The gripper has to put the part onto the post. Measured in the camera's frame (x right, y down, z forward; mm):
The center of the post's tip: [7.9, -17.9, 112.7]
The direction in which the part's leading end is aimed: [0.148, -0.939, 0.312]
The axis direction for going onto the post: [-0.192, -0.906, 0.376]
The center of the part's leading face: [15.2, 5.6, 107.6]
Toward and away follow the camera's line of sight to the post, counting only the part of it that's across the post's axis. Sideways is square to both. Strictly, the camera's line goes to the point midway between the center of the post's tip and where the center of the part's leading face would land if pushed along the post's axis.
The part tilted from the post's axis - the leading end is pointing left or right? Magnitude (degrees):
20 degrees right

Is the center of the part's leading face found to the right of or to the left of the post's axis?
right

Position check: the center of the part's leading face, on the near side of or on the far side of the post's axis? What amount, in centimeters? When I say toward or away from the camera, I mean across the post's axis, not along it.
0.48 cm to the far side

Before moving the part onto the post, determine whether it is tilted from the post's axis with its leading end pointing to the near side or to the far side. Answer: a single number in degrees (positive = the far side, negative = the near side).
0
